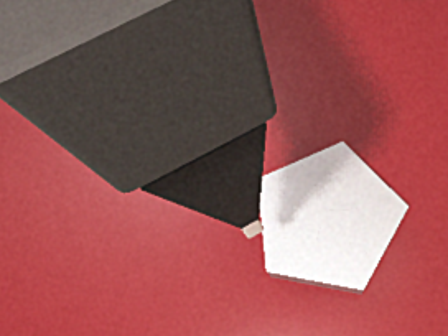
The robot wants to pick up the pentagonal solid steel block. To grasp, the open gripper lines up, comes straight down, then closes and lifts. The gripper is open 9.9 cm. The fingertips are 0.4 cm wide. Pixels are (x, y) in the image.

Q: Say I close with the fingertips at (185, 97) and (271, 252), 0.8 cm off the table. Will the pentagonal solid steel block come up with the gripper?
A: No
